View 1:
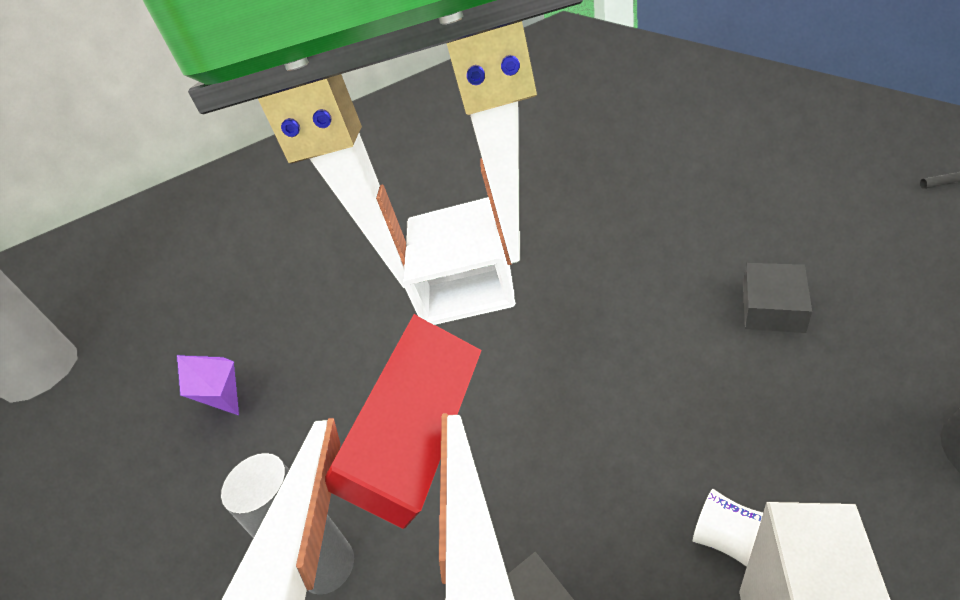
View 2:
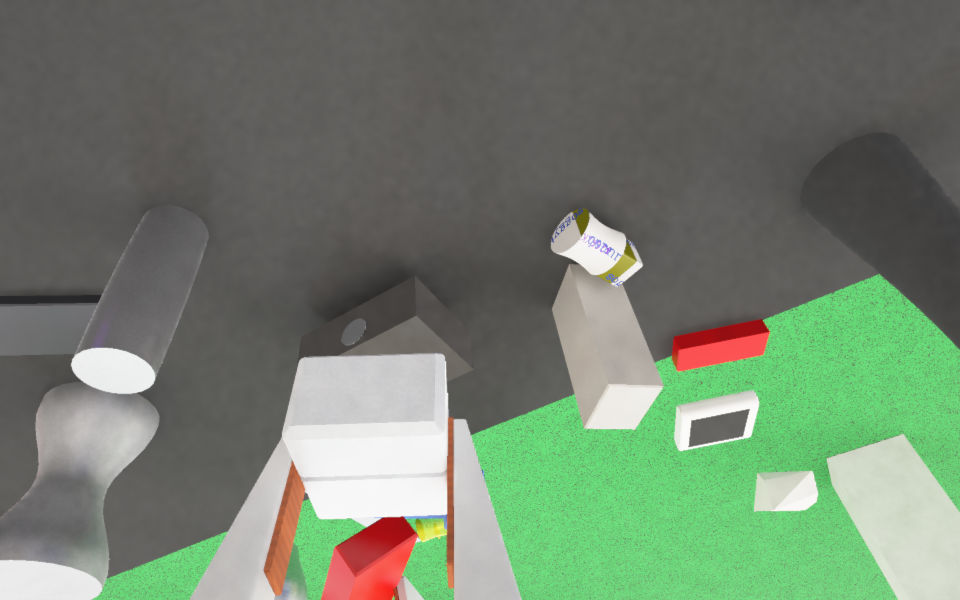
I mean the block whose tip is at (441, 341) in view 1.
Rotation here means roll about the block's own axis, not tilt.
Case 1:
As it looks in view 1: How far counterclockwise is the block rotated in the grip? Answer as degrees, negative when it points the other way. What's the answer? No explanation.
-27
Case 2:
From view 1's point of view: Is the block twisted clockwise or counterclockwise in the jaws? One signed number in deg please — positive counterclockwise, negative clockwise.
-27
